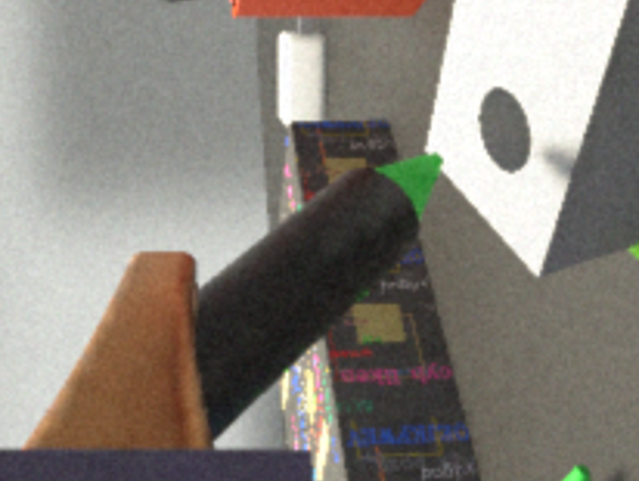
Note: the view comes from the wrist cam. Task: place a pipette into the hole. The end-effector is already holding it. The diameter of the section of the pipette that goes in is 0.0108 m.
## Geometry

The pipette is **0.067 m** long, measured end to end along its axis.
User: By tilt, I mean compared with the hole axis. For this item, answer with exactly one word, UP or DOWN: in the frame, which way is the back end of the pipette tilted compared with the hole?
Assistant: DOWN
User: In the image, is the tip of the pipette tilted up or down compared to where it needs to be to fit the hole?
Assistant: up
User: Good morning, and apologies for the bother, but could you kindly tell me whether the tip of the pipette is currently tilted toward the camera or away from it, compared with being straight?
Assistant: Away
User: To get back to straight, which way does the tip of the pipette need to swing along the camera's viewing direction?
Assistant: Toward the camera
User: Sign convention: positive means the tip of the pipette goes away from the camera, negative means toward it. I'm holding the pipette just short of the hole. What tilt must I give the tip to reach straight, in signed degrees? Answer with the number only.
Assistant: -24
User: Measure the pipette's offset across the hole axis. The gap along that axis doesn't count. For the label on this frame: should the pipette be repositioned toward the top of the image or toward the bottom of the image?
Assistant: Top
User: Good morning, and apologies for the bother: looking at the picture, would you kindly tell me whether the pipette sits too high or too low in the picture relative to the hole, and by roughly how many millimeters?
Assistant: Too low, by 1.6 mm
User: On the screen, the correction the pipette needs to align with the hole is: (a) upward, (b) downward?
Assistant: (a) upward
